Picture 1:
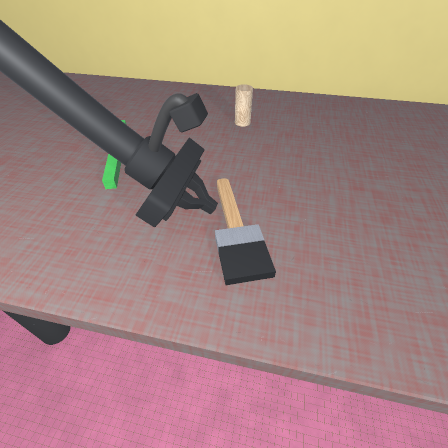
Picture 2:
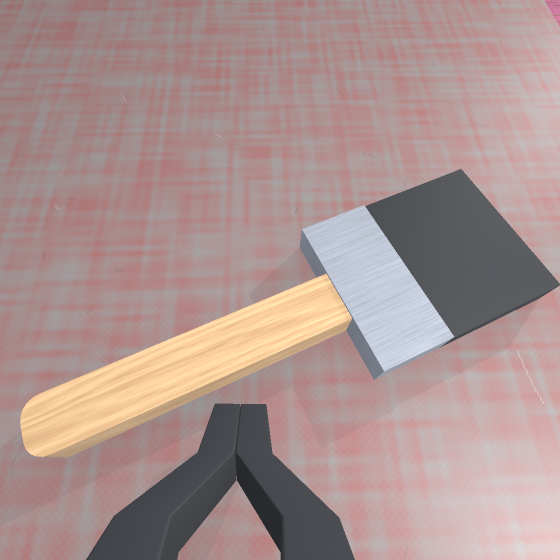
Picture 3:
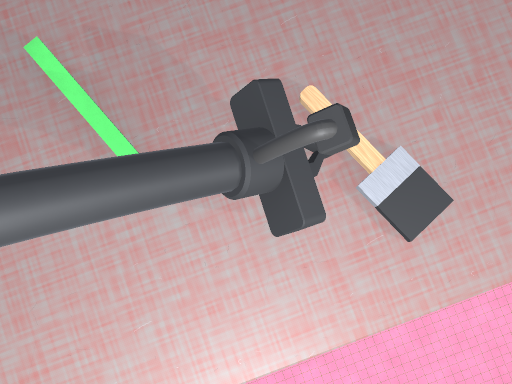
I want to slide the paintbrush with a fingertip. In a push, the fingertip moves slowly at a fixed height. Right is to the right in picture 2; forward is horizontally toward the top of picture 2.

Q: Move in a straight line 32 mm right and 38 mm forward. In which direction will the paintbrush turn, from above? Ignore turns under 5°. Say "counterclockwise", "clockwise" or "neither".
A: clockwise
